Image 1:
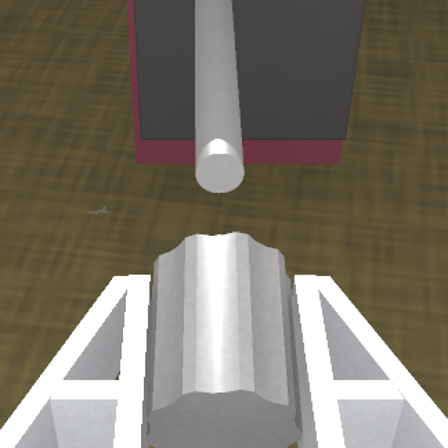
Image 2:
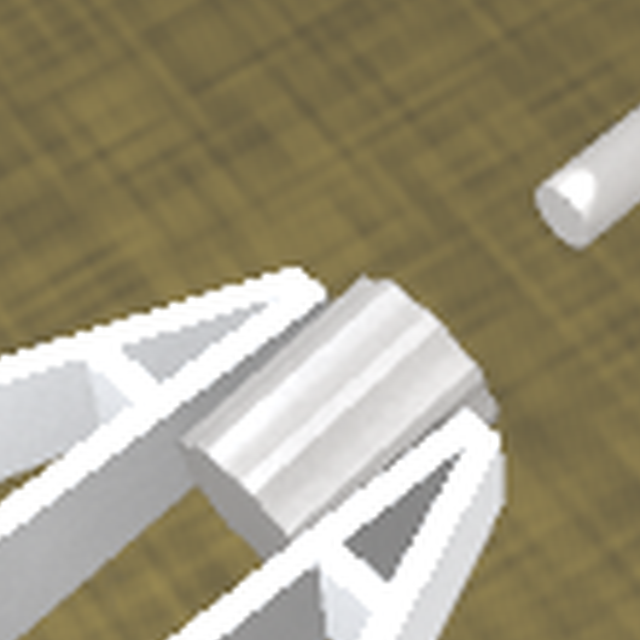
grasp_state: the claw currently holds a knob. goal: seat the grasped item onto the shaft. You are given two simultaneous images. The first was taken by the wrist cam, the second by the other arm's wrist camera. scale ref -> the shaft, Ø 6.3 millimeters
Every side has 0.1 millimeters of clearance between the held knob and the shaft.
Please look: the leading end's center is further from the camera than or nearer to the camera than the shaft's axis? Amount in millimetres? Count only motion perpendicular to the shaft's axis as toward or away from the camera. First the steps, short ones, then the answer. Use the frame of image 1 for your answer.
Image 1: leading end at (220, 277), shaft at (219, 173)
Image 2: leading end at (430, 350), shaft at (562, 216)
Let g be the gap along the axis, d the offset away from image 1's camera, and s the offset to the right in image 1
s ≈ -0.4 mm
In image 1 it looks 12.3 mm out along the axis: 0.59 g + 0.81 d = 12.3
In image 2 it looks 15.5 mm out along the axis: 0.9 g + 0.37 d - 0.23 s = 15.5
Solving: g = 15.5 mm, d = 3.9 mm
Final answer: further, 3.9 mm
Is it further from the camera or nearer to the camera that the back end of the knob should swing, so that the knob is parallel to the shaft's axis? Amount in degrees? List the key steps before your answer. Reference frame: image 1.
If it were straight, the knob would be seen about 43° from end-on
It's seen about 50° from end-on
Its back end leans 50 - 43 = 7° further from the camera, so its leading end points nearer to the camera
Final answer: nearer, 7°
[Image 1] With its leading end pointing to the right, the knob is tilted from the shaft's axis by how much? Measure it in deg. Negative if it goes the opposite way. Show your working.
Leading end at (220, 277)
20 mm back along its center line: (222, 421)
If it were straight, that would be at (225, 408)
The difference has a component of 3.1 px to the left
At about 9.53 px/mm, that's 3.1 / 9.53 = 0.3 mm
Its back end leans asin(0.3 / 20) = 1° that way, so its leading end points to the right
Final answer: 1
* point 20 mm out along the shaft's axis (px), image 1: (223, 278)
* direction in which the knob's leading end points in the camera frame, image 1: [0.01, -0.79, 0.61]
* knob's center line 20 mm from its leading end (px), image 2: (258, 507)
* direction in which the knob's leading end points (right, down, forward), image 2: [0.71, -0.67, 0.20]
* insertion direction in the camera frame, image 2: [0.71, -0.62, 0.32]
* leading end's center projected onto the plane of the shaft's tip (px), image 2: (561, 244)
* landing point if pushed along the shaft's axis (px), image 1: (218, 197)
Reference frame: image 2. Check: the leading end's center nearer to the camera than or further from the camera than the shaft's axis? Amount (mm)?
further, 3.5 mm
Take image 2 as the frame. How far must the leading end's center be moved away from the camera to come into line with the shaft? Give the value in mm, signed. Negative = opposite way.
-3.5
